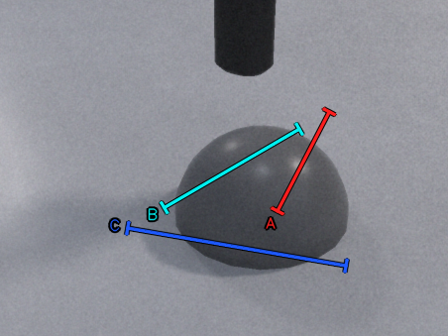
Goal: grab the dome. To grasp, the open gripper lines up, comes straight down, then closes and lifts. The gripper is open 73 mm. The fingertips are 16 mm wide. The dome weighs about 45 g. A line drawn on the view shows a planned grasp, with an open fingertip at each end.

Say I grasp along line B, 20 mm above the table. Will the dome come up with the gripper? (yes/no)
no
